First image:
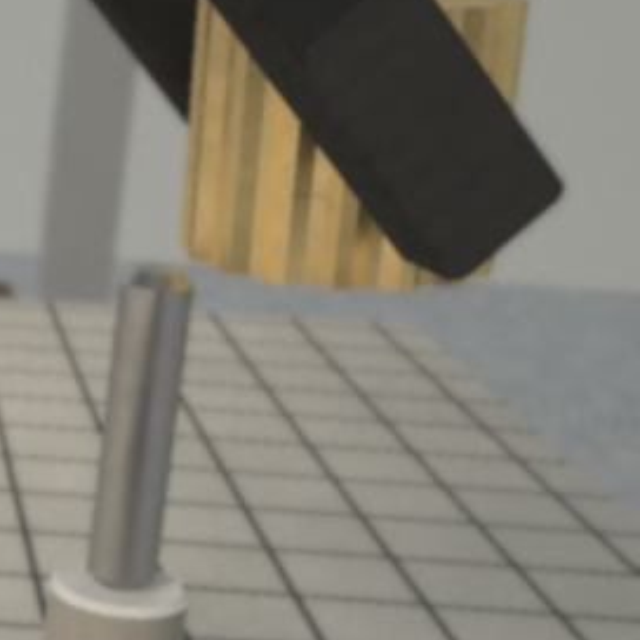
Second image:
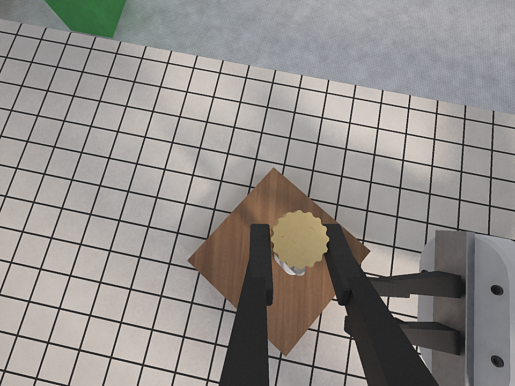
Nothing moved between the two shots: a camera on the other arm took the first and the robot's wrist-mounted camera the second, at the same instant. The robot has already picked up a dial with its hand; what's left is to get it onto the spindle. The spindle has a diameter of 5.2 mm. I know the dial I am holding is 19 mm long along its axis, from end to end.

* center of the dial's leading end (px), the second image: (293, 237)
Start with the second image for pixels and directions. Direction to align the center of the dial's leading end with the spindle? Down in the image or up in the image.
down
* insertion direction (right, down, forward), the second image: [0.00, 0.18, 0.98]
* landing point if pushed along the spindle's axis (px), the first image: (332, 264)
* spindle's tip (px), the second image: (300, 270)
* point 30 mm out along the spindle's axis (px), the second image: (314, 280)
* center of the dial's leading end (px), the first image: (333, 254)
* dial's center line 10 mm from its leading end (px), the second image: (296, 238)
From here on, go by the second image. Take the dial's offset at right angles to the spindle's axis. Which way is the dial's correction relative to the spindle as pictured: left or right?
Right
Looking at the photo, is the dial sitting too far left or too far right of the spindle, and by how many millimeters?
Too far left, 3 mm
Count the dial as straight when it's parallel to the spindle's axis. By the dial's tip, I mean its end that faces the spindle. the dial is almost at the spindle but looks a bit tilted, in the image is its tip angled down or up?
its tip is angled up.
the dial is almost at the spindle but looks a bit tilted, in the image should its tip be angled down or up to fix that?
its tip should be angled down.
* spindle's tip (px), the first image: (158, 269)
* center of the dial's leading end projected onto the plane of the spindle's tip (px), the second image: (292, 237)
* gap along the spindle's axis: 1 mm
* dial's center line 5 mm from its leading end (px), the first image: (340, 188)
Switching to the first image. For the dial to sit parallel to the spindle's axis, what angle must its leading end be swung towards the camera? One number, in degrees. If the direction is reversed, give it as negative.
+1
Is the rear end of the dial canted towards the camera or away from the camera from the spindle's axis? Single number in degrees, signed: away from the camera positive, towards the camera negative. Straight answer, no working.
-1
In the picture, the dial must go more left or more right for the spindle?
More left
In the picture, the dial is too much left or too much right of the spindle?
Too much right
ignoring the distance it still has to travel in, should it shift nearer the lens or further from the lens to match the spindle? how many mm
nearer the lens, 9 mm
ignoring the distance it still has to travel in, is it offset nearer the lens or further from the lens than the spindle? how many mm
further from the lens, 9 mm
